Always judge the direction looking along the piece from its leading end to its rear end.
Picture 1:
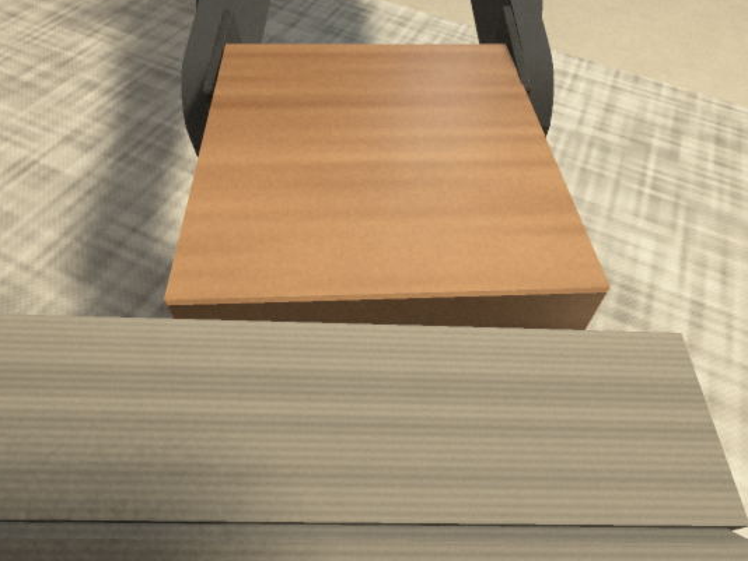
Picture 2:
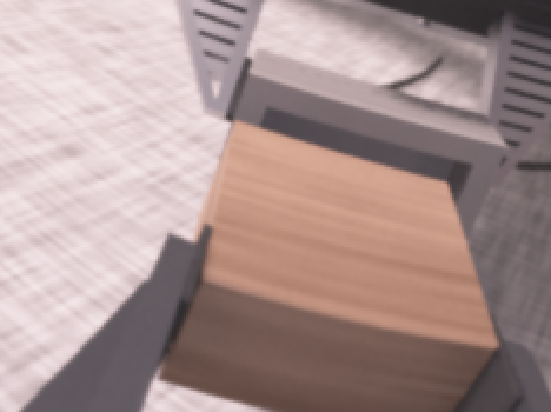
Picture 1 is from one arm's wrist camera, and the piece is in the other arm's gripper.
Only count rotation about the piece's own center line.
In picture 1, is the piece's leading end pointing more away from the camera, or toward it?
Toward
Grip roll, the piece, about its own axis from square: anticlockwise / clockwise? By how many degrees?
2 degrees clockwise
